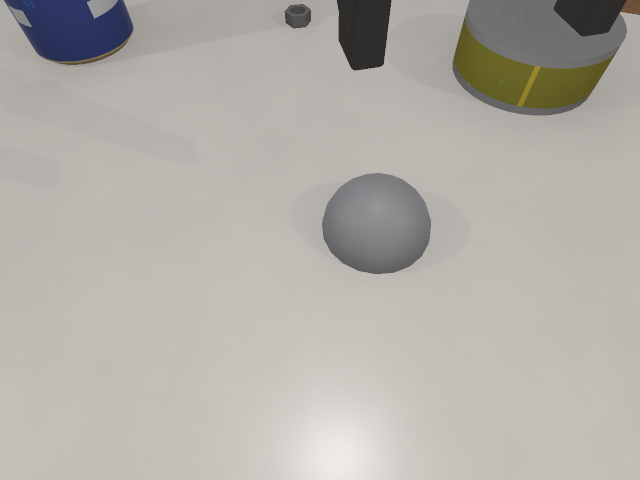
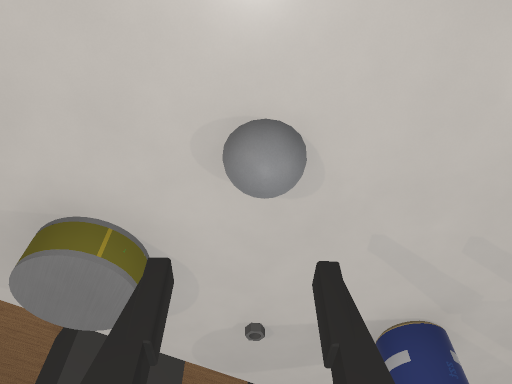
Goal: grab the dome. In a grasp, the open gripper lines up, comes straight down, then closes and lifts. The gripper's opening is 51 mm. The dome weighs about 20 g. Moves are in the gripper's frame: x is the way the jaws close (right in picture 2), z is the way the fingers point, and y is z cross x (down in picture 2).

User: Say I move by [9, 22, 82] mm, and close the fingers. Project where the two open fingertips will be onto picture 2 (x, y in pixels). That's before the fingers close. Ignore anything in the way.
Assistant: [218, 181] and [307, 184]

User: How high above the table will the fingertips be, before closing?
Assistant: 19 mm

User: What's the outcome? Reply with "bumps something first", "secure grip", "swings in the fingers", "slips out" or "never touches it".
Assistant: slips out
